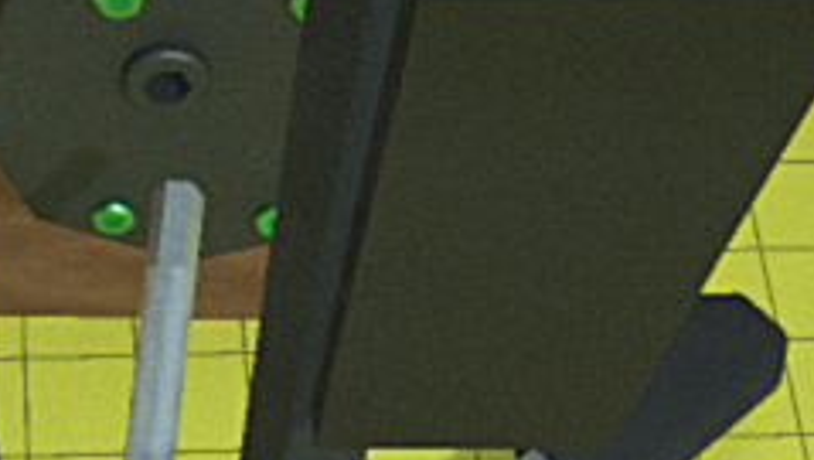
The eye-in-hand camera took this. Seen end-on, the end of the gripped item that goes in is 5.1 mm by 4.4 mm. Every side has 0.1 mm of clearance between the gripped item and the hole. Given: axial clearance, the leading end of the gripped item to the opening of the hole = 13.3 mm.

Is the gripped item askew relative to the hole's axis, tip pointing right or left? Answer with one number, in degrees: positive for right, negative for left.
7

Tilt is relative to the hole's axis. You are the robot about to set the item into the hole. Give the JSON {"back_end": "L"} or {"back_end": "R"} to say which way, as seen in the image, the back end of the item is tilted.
{"back_end": "L"}

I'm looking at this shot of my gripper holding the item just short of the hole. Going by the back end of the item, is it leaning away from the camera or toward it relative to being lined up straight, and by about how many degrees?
Away from the camera, 4°

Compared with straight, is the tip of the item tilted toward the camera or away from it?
The tip is tilted 4° toward the camera.

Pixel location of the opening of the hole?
x=167, y=87

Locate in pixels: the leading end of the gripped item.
x=179, y=192

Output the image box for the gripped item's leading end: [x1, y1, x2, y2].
[156, 178, 202, 206]

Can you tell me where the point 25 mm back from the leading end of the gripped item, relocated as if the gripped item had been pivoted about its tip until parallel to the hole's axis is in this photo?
x=183, y=406

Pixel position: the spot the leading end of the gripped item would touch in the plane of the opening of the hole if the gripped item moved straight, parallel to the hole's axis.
x=177, y=87
